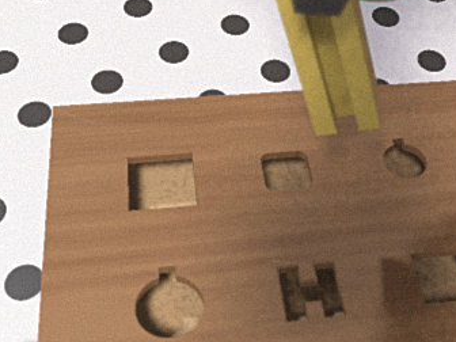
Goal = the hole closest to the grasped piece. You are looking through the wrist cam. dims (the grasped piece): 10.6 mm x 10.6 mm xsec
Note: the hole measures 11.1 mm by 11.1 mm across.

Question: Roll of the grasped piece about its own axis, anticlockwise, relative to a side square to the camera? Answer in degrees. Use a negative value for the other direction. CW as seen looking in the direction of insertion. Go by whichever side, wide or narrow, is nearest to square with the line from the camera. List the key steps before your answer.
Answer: Across its leading end, its midline runs from [320, 113] to [374, 106]
Square to the camera, that would run from [321, 116] to [374, 102]
So it's rolled about 9° clockwise
Answer: -9
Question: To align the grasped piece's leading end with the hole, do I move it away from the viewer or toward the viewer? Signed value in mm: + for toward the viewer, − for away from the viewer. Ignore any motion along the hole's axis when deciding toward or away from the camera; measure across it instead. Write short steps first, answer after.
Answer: Leading end at [347, 109], hole at [311, 290]
Gap along the axis ≈ 40.0 mm
Pushed straight in, it lands at [322, 251]
Its miss has a component of 39.9 px away from the viewer
Scale that way ≈ 4.53 px/mm
Offset = 39.9 / 4.53 = 8.8 mm
Answer: 8.8
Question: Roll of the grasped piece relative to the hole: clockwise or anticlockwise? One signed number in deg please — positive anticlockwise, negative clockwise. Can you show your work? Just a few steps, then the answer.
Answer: Across its leading end, its midline runs from [320, 113] to [374, 106]
Matched to the hole, that would run from [321, 117] to [374, 102]
So it's rolled about 11° clockwise
Answer: -11
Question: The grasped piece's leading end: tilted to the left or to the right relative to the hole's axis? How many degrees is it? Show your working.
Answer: Leading end at [347, 109]
20 mm back along its center line: [326, 25]
If it were straight, that would be at [363, 19]
The difference has a component of 35.5 px to the left
At about 6.45 px/mm, that's 35.5 / 6.45 = 5.5 mm
Its rear end leans asin(5.5 / 20) = 16° that way, so its leading end points to the right
Answer: right, 16°
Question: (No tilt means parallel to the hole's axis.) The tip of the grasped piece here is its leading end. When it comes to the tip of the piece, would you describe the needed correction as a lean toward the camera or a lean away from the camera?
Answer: Toward
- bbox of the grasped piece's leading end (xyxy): [320, 86, 376, 134]
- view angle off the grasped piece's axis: 41°
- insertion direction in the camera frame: [-0.09, 0.80, 0.59]
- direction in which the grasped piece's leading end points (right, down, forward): [0.20, 0.75, 0.62]
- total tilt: 17°
